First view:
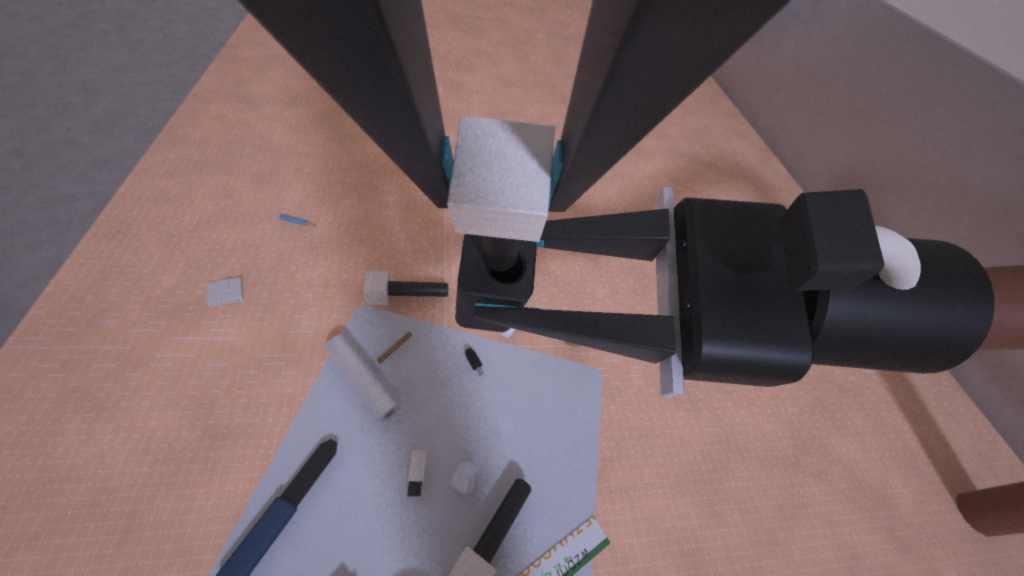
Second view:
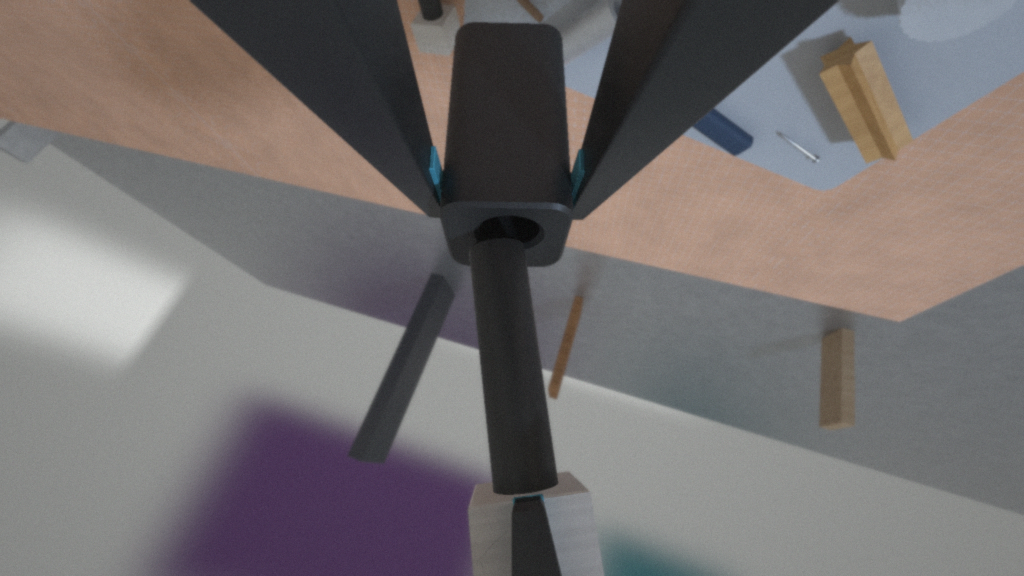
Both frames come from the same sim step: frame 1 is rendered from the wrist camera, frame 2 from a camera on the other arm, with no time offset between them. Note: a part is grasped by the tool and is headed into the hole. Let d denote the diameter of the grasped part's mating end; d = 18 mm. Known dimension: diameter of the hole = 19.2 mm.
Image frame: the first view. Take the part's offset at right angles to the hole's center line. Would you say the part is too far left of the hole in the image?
Yes
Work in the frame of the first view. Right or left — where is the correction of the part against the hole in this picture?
Right
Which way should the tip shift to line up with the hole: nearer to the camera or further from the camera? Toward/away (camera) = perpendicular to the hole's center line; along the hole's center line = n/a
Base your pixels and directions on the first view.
nearer
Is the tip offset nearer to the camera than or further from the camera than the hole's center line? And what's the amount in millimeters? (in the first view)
3.4 mm further
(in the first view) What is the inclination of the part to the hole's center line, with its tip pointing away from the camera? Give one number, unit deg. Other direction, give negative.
8.7
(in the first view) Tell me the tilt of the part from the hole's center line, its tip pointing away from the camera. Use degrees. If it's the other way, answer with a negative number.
8.7
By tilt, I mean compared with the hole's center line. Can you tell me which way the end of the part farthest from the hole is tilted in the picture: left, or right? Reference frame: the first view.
Left
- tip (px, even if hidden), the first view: (500, 255)
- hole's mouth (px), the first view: (506, 265)
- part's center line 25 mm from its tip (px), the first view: (500, 241)
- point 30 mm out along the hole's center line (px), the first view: (515, 241)
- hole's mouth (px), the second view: (509, 234)
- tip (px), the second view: (496, 244)
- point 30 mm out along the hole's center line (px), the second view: (508, 325)
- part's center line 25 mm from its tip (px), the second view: (505, 319)
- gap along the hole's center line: 1.3 mm
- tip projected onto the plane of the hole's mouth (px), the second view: (496, 240)
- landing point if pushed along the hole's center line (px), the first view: (500, 256)
